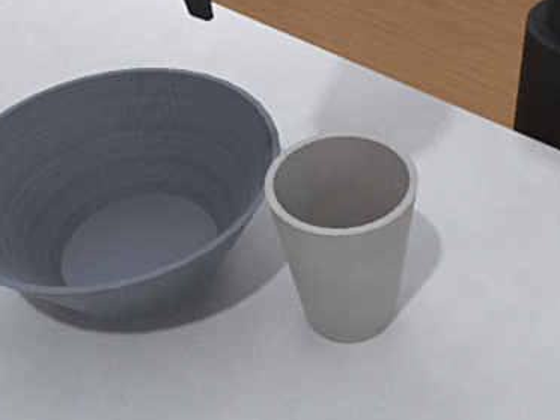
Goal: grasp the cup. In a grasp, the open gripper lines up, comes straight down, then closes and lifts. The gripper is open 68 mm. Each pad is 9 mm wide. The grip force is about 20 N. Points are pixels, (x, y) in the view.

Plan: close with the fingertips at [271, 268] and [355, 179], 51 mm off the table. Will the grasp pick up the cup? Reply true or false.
true
